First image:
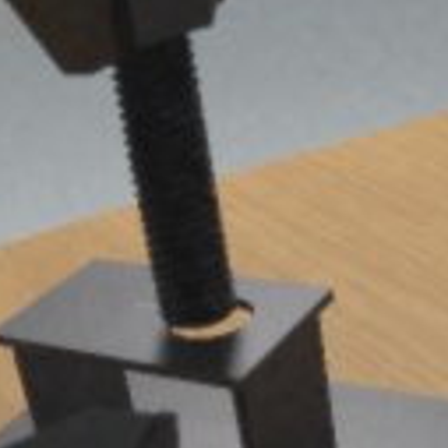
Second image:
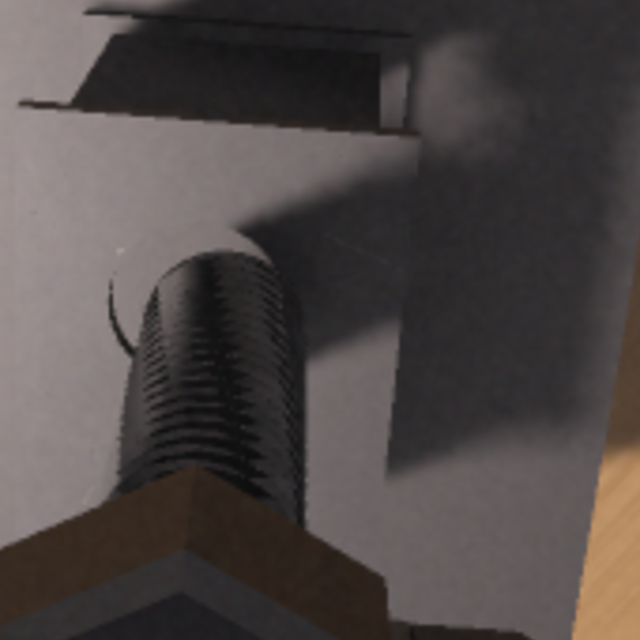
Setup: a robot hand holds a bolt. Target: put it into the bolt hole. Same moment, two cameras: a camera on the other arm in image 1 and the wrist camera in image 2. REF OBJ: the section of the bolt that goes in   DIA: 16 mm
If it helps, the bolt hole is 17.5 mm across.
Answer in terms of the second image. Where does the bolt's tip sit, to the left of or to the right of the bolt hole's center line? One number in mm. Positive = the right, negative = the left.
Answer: 3
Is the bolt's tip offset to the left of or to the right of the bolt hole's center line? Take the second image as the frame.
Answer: Right
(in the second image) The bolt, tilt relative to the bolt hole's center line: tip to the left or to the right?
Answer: Left
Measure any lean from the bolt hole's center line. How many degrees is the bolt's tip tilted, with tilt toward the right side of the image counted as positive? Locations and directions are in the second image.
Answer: -1.9°
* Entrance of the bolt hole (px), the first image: (211, 316)
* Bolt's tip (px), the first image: (199, 311)
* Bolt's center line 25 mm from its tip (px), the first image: (177, 196)
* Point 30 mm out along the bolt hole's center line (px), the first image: (187, 176)
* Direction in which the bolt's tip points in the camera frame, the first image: [0.10, 0.88, 0.47]
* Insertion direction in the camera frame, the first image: [0.09, 0.89, 0.44]
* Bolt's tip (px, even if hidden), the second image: (224, 324)
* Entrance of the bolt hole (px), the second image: (197, 307)
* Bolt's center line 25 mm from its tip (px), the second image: (211, 437)
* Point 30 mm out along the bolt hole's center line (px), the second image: (162, 442)
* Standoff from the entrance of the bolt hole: 2 mm
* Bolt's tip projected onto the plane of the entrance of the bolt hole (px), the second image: (226, 314)
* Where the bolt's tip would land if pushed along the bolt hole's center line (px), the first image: (201, 322)
